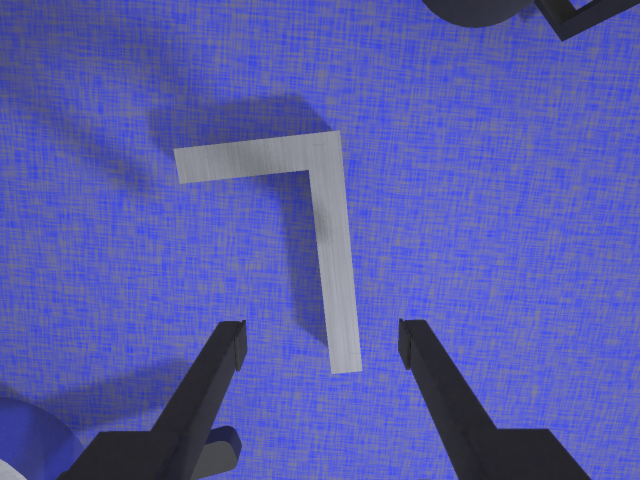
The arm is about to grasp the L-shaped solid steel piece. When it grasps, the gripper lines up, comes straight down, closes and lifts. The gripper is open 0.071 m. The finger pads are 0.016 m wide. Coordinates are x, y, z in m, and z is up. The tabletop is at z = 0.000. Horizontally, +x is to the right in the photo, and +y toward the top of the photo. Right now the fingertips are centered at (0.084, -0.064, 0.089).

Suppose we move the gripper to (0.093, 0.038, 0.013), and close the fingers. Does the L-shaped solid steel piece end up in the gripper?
No.
